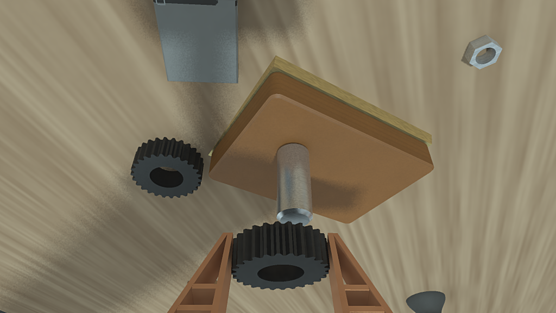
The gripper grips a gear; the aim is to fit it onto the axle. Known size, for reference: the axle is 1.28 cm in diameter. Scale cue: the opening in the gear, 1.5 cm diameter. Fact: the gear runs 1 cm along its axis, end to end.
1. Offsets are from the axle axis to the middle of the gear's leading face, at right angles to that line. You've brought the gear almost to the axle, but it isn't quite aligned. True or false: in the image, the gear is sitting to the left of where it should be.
True
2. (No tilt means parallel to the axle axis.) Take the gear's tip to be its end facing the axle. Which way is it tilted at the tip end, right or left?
left
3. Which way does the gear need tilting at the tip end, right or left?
Right
